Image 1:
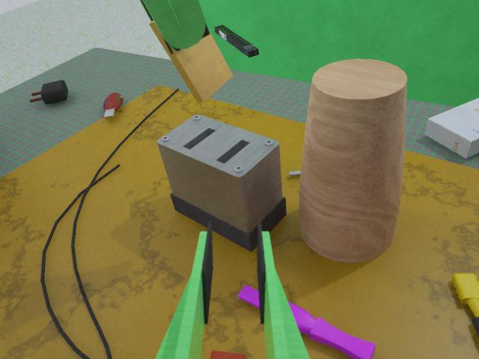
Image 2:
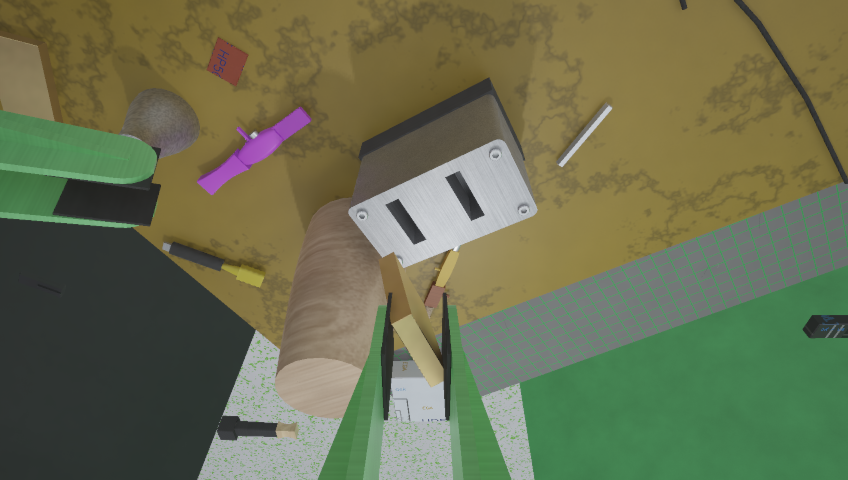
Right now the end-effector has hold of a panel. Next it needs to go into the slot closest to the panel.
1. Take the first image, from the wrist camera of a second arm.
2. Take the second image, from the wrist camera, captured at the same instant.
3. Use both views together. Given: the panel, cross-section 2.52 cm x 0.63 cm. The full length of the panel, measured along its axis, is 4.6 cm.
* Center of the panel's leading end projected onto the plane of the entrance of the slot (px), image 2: [407, 214]
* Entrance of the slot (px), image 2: [406, 222]
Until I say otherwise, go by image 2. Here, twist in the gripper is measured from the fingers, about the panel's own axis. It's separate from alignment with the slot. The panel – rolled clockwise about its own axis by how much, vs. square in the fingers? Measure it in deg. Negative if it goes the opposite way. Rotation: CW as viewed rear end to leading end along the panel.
-26
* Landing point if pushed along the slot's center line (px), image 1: [226, 152]
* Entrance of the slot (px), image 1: [233, 151]
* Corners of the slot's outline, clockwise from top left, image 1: [216, 160], [241, 139], [250, 142], [224, 163]
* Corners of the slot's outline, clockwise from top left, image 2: [385, 204], [398, 198], [426, 239], [413, 244]
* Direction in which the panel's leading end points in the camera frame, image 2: [-0.16, -0.35, 0.92]
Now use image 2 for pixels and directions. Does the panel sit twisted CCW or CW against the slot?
It sits twisted 4° CW.
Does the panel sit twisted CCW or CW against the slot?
It sits twisted 4° CW.
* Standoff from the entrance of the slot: 43.8 mm
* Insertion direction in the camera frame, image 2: [0.02, -0.62, 0.78]
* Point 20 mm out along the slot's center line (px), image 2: [403, 250]
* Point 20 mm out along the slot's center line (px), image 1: [229, 124]
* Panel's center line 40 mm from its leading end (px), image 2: [418, 340]
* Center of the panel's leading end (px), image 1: [215, 89]
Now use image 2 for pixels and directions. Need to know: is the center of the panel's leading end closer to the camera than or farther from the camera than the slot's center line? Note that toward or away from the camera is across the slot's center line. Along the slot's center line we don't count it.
Closer
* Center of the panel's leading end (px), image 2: [401, 282]
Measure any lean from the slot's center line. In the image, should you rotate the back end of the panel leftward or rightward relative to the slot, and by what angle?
Leftward, 9°
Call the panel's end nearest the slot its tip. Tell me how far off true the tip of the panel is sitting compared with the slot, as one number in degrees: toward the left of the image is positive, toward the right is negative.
9°
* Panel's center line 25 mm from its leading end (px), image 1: [192, 48]
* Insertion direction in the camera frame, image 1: [0.12, 0.76, 0.63]
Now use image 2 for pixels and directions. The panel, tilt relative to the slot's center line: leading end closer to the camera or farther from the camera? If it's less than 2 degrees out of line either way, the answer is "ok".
Farther
